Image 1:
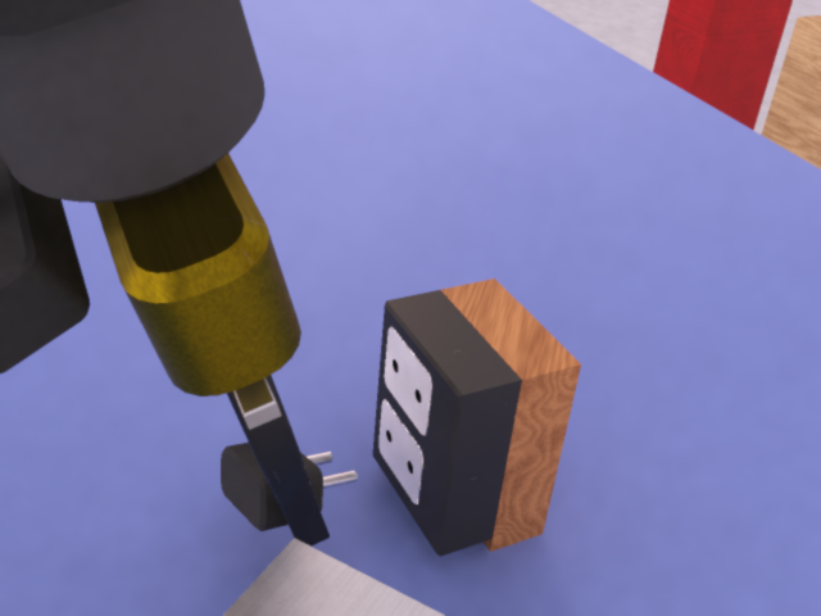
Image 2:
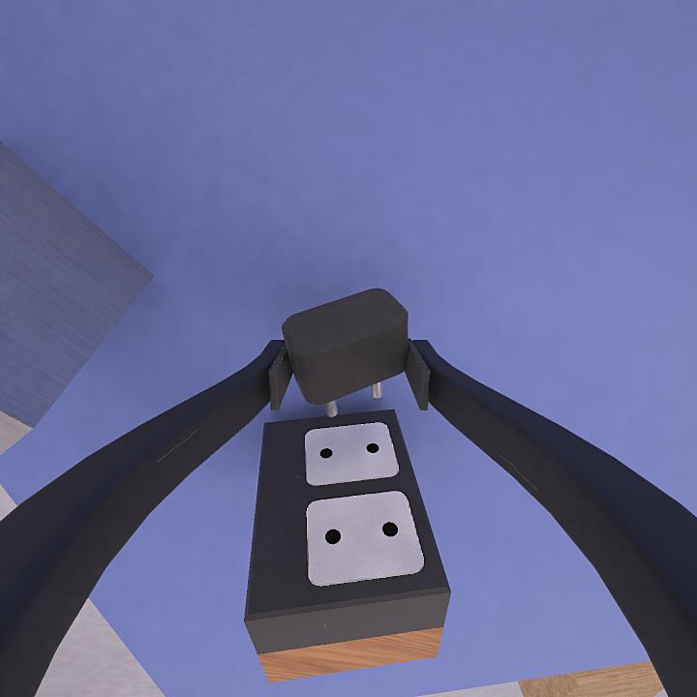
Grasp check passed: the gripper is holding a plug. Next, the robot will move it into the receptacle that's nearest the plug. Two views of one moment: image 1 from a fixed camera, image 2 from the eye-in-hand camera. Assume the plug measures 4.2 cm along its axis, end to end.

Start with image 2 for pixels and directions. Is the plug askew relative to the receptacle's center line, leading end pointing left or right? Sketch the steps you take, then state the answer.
Leading end at x=355, y=403
30 mm back along its center line: x=347, y=346
If it were straight, that would be at x=352, y=337
The difference has a component of 5.3 px left
At about 3.0 px/mm, that's 5.3 / 3.0 = 1.8 mm
Its tail end leans asin(1.8 / 30) = 3° that way, so its leading end points right
Final answer: right
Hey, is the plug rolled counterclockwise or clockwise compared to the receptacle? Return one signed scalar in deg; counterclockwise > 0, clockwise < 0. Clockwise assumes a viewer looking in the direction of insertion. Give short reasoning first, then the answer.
Across its leading end, its midline runs from x=326, y=415 to x=382, y=392
Matched to the receptacle, that would run from x=324, y=408 to x=385, y=399
So it's rolled about 17° counterclockwise
Final answer: 17
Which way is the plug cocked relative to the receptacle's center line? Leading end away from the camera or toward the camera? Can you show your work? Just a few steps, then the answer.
If it were straight, the plug would be seen about 48° from end-on
It's seen about 39° from end-on
Its tail end leans 48 - 39 = 9° toward the camera, so its leading end points away from the camera
Final answer: away
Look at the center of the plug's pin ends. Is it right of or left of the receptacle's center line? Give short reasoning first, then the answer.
Leading end at x=355, y=403, receptacle at x=349, y=450
Gap along the axis ≈ 22.4 mm
Pushed straight in, it lands at x=356, y=444
Its miss has a component of 7.1 px right
Scale that way ≈ 2.44 px/mm
Offset = 7.1 / 2.44 = 2.9 mm
Final answer: right
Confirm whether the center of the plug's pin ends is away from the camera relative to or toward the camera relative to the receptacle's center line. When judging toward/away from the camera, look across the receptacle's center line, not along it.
away
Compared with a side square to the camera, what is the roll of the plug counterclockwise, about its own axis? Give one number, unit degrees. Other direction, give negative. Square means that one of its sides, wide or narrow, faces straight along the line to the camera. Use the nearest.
19
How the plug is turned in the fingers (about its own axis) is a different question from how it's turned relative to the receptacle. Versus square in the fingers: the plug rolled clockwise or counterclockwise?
counterclockwise
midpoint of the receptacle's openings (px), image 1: x=399, y=451
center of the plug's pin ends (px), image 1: x=342, y=466
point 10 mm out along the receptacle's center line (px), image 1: x=376, y=457
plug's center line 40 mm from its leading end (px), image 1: x=246, y=487
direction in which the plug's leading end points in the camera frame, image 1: [0.83, -0.10, 0.54]
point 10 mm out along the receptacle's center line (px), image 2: x=348, y=433
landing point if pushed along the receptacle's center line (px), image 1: x=395, y=451
